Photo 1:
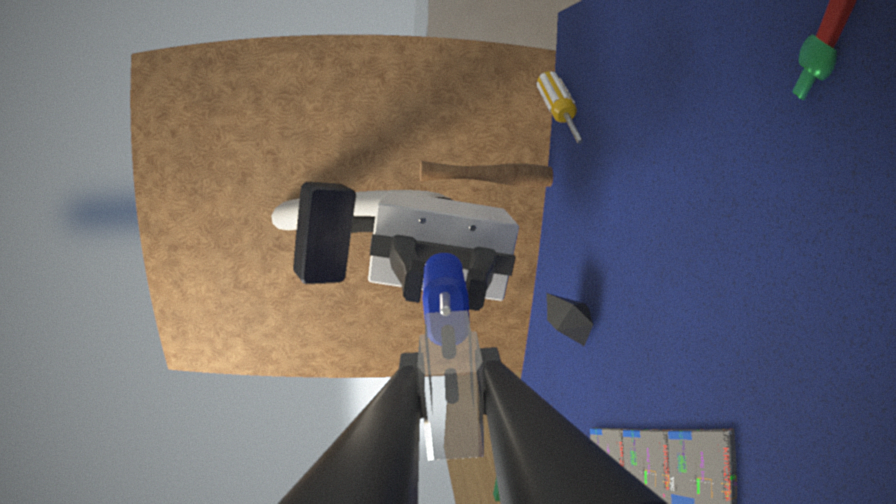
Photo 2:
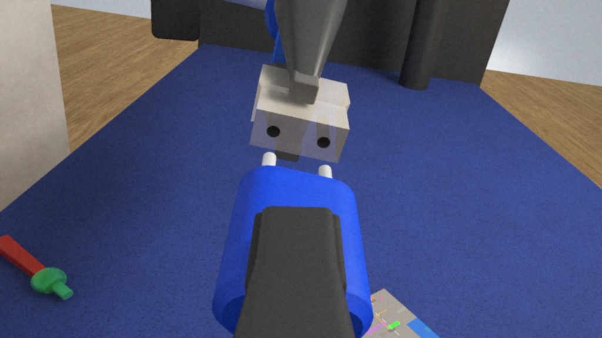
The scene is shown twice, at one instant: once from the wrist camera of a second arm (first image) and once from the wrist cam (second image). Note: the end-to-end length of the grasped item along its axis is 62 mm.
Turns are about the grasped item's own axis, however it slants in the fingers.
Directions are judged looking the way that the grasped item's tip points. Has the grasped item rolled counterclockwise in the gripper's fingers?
No
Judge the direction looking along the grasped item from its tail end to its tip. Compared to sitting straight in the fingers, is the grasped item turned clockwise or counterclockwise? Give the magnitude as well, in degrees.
14° clockwise
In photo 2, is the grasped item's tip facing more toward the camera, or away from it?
Away
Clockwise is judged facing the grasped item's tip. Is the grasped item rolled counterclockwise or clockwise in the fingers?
Counterclockwise
